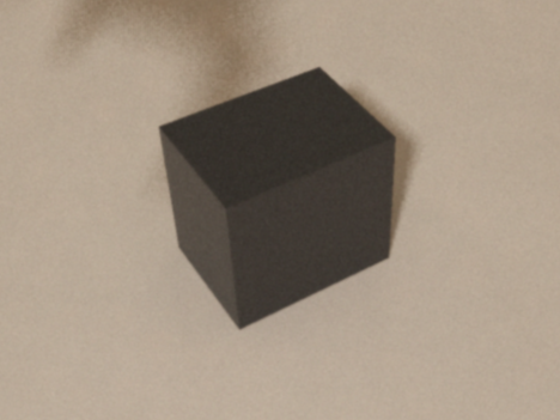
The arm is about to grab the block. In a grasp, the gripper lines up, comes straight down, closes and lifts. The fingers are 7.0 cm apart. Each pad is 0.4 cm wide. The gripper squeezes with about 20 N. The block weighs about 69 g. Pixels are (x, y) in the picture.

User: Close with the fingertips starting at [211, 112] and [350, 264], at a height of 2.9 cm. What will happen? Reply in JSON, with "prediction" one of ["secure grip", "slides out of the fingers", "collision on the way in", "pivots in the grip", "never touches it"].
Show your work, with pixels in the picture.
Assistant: Way in: clear.
The fingers overlap it by 1.5 cm from their tips.
Width at the pads: 3.5 cm
Once gripped, the pads press on it head-on.
Weight: about 69 g
Center of mass: [280, 195], 0.2 cm horizontally from the middle of where it's gripped
The pads can hold that.
Answer: {"prediction": "secure grip"}
